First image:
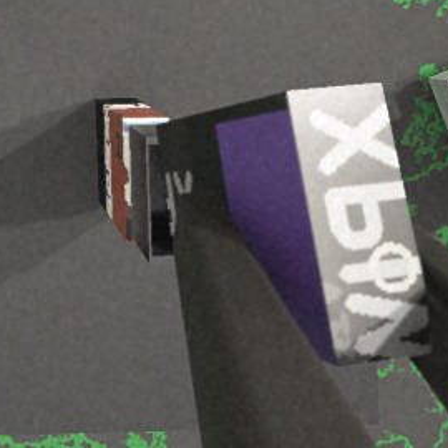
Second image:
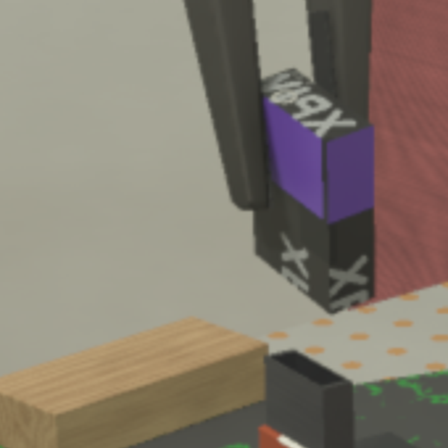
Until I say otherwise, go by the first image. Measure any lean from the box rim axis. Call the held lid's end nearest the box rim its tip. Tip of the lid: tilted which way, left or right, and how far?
7.1° to the left

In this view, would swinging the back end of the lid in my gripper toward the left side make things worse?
No

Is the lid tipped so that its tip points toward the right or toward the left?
Its tip points toward the left.

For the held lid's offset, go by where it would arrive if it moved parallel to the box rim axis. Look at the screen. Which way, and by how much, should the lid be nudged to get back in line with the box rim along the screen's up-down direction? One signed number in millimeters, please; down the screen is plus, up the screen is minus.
+3.1 mm

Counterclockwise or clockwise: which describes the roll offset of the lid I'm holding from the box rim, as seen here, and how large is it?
Counterclockwise, 3.0°.

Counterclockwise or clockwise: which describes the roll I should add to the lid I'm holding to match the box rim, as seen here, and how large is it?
Clockwise, 3.0°.

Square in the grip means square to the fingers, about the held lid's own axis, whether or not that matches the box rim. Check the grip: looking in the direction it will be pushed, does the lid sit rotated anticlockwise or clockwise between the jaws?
It sits rotated anticlockwise between the jaws.

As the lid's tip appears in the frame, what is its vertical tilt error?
Tip tilted down

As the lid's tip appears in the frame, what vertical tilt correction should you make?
Tip tilted up
